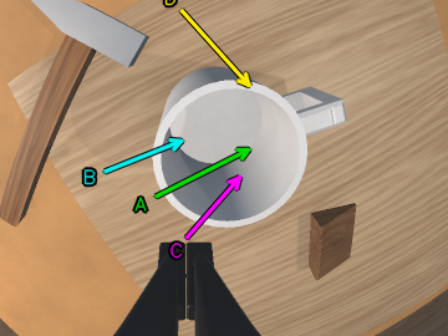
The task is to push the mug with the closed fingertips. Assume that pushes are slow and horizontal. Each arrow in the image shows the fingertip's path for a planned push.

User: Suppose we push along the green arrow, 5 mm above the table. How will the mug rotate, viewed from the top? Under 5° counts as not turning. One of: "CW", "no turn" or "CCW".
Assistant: CCW
